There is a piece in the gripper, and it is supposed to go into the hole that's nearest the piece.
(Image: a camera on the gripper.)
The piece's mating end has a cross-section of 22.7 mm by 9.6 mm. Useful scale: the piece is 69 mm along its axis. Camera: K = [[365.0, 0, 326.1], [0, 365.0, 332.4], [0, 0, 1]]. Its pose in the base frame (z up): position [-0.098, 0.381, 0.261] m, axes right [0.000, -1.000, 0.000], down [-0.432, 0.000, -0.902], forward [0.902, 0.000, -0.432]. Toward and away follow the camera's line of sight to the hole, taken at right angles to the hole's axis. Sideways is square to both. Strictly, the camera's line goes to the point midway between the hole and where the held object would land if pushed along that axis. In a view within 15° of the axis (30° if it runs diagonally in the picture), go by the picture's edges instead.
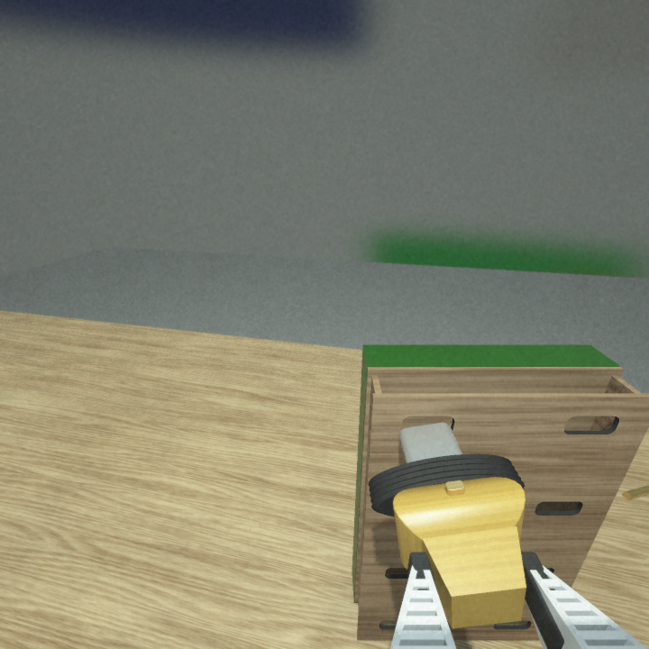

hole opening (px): (427, 425)
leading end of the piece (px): (424, 432)
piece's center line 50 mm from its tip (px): (463, 543)
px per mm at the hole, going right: 2.3
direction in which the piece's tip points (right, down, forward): [-0.02, -0.48, 0.88]
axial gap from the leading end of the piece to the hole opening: 2.9 mm
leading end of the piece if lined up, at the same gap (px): (429, 429)
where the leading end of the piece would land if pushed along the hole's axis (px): (422, 428)
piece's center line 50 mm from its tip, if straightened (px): (461, 538)

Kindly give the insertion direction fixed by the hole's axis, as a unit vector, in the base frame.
[1.00, 0.00, 0.00]

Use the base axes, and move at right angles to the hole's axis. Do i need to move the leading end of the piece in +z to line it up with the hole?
yes

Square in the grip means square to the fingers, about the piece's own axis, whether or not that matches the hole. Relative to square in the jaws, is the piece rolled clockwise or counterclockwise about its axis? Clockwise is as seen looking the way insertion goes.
counterclockwise

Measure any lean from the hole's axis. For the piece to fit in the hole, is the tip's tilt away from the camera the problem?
No

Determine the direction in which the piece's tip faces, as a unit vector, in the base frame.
[1.00, 0.02, 0.05]

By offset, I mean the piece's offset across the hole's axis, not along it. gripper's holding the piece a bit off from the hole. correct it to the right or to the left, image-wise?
to the right

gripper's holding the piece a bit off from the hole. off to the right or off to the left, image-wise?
to the left

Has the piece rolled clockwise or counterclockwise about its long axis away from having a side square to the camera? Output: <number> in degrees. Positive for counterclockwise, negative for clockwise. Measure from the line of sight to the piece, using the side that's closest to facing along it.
-11

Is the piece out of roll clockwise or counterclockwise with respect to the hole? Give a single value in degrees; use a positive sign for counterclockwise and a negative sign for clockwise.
10
